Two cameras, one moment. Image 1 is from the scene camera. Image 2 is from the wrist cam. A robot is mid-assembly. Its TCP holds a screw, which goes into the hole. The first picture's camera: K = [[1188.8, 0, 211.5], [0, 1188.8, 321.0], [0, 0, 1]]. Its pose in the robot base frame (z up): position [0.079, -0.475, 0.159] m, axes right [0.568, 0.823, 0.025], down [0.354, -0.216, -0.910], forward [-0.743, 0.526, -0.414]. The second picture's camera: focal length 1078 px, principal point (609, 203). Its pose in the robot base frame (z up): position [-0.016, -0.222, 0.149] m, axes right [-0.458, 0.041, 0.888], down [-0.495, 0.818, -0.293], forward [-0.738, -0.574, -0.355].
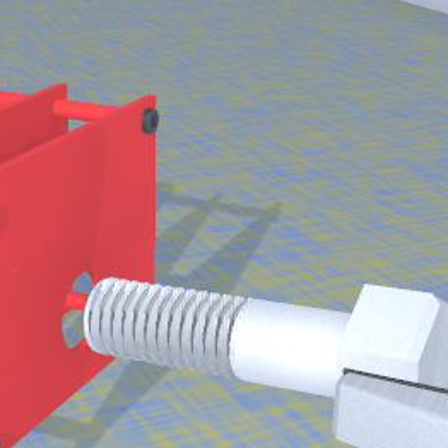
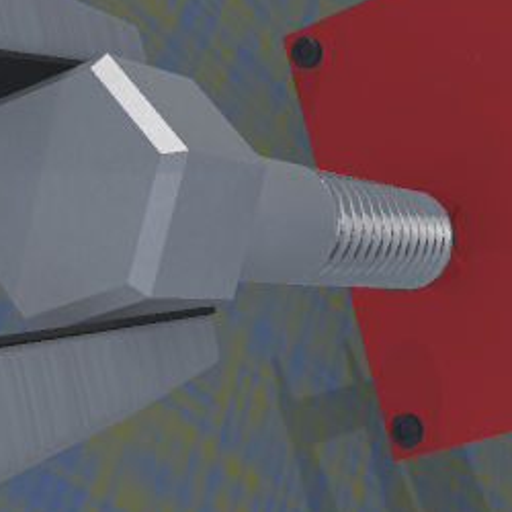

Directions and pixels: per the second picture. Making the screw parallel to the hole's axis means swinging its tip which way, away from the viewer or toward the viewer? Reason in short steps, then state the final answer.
Tip at (410, 240)
50 mm back along its center line: (250, 218)
If it were straight, that would be at (235, 254)
The difference has a component of 15.7 px toward the viewer
At about 5.23 px/mm, that's 15.7 / 5.23 = 3.0 mm
Its rear end leans asin(3.0 / 50) = 3° that way, so its tip points away from the viewer
Answer: toward
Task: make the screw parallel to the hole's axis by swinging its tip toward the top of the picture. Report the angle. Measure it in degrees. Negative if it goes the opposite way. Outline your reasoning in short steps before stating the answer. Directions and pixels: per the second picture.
Tip at (410, 240)
50 mm back along its center line: (250, 218)
If it were straight, that would be at (235, 254)
The difference has a component of 34.4 px toward the top of the picture
At about 6.49 px/mm, that's 34.4 / 6.49 = 5.3 mm
Its rear end leans asin(5.3 / 50) = 6° that way, so its tip points toward the bottom of the picture
Answer: 6
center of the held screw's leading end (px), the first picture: (103, 314)
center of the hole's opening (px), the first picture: (82, 311)
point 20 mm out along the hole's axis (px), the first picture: (154, 325)
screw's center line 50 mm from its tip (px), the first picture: (284, 345)
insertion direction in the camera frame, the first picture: [-0.92, -0.19, 0.35]
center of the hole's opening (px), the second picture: (425, 238)
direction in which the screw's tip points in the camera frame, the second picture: [0.32, 0.10, 0.94]
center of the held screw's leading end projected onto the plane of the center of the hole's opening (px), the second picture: (426, 238)
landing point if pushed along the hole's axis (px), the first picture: (82, 310)
